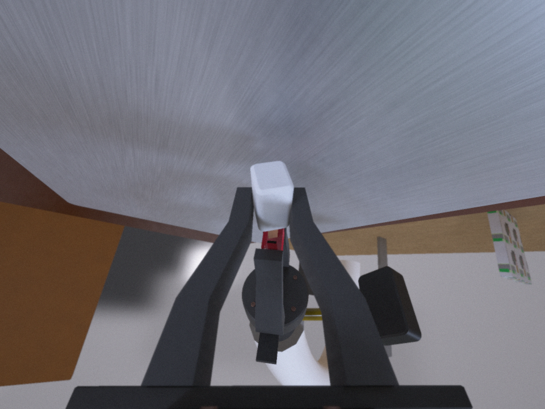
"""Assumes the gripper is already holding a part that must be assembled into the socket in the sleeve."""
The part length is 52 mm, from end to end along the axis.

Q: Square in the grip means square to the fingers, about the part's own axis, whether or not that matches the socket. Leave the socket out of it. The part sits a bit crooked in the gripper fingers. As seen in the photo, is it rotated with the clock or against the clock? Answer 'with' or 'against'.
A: against
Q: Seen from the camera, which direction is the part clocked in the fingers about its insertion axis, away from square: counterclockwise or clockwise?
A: counterclockwise
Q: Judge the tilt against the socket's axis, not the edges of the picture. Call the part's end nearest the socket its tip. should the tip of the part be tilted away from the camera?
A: yes
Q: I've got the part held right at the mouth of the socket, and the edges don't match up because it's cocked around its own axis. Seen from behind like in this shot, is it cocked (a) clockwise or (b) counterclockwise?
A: b
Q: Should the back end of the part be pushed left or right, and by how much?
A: Left, 5°
